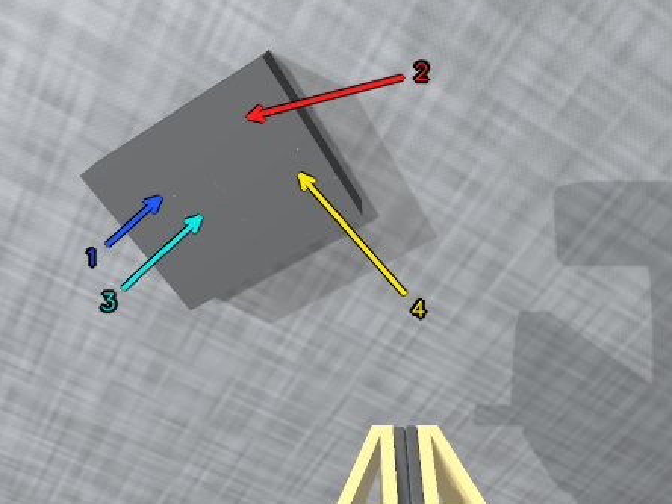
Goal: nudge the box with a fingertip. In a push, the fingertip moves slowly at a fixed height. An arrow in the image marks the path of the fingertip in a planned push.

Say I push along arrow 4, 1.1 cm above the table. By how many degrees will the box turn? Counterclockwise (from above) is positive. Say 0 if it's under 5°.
20
